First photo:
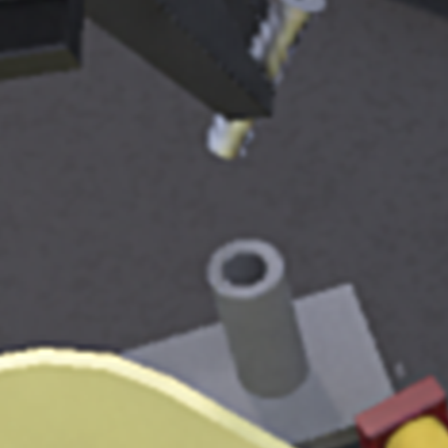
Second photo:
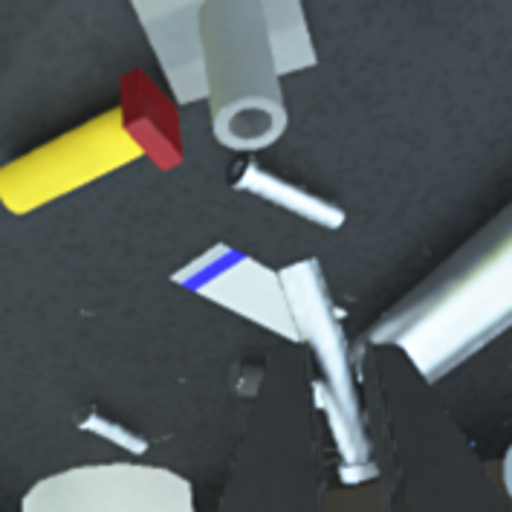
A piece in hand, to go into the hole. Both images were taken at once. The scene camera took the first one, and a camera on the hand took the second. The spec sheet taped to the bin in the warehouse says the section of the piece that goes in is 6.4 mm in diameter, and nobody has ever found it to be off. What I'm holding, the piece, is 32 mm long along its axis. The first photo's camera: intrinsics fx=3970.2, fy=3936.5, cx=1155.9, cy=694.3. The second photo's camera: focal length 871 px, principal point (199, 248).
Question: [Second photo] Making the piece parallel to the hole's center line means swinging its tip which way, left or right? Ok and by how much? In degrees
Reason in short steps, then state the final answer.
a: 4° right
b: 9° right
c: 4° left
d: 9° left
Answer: Tip at (295, 266)
30 mm back along its center line: (365, 457)
If it were straight, that would be at (331, 451)
The difference has a component of 35.7 px right
At about 7.27 px/mm, that's 35.7 / 7.27 = 4.9 mm
Its rear end leans asin(4.9 / 30) = 9° that way, so its tip points left
=> b
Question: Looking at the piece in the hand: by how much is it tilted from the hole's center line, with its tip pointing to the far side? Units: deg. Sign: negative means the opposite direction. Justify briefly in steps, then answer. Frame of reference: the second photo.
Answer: If it were straight, the piece would be seen about 55° from end-on
It's seen about 87° from end-on
Its rear end leans 87 - 55 = 32° to the far side, so its tip points to the near side
=> -32
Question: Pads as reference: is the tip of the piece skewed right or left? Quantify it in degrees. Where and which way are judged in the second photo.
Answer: 20° left
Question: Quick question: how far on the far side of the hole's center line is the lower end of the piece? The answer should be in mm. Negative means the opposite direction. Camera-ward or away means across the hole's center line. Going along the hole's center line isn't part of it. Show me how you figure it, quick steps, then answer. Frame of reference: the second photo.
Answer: The second photo: tip at (295, 266), hole at (250, 125)
The first photo: tip at (224, 145), hole at (245, 268)
Let g be the gap along the axis, d the offset away from the second photo's camera, and s the offset to the right in the second photo
s ≈ 2.9 mm
In the second photo it looks 21.9 mm out along the axis: 0.71 g + 0.71 d - 0.01 s = 21.9
In the first photo it looks 2.0 mm across the axis (right is positive): 1.0 d + 0.05 s = 2.0
Solving: g = 29.0 mm, d = 1.9 mm
=> 1.9
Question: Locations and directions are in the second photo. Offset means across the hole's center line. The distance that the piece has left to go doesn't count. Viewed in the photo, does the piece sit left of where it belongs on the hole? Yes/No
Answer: No
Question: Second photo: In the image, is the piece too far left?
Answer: No
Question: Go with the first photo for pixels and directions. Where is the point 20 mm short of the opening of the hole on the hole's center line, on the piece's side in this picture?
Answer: (225, 195)
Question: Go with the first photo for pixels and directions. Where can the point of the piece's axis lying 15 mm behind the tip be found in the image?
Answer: (258, 75)
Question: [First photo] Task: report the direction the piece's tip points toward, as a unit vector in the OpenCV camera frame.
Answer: [-0.50, 0.67, 0.55]
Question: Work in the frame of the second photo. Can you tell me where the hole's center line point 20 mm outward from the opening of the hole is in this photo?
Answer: (266, 215)
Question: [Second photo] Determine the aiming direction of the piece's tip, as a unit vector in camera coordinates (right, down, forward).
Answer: [-0.33, -0.94, 0.10]
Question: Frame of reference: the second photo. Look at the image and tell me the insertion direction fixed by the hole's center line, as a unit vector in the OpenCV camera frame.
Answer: [-0.09, -0.79, 0.61]
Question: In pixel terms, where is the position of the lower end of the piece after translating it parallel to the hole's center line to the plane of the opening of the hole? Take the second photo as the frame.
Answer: (268, 129)
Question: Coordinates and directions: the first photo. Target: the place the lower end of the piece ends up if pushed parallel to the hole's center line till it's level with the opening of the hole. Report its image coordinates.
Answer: (253, 252)
